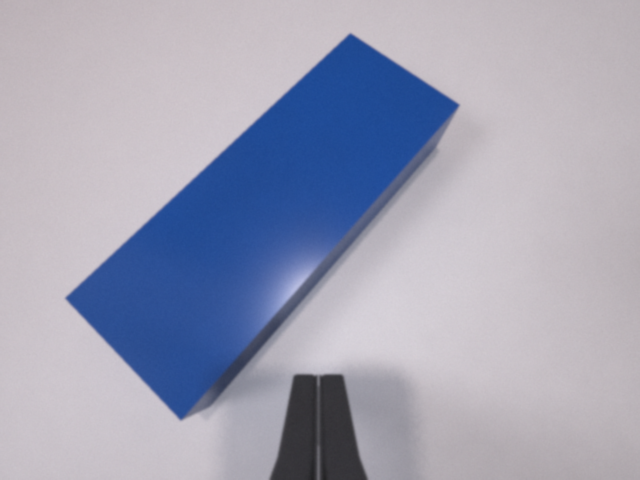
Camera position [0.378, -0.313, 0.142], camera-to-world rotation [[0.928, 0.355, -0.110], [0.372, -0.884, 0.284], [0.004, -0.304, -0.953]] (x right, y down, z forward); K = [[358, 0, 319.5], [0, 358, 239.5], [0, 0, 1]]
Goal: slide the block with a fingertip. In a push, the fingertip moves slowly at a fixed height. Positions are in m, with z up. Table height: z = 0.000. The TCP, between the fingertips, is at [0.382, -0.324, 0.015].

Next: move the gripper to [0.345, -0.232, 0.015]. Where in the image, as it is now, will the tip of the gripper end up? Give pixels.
[318, 130]

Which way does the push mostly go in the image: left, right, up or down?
up

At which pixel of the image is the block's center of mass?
[284, 208]

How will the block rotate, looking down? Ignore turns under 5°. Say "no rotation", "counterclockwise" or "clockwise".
counterclockwise

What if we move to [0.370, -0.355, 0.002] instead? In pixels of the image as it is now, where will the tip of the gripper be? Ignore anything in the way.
[250, 466]

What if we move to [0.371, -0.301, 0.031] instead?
[313, 307]
